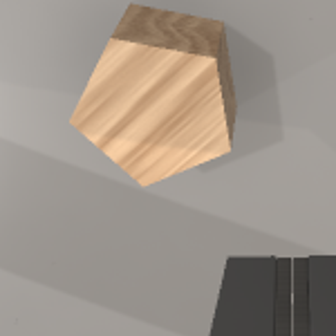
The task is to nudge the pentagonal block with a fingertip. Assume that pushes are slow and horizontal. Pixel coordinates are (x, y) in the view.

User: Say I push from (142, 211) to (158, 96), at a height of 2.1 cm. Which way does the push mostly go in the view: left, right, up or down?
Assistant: up

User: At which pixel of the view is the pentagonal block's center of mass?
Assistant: (161, 91)

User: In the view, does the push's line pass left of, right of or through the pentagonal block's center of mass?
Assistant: Through it

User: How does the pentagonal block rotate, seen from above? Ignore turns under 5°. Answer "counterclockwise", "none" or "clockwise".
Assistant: none
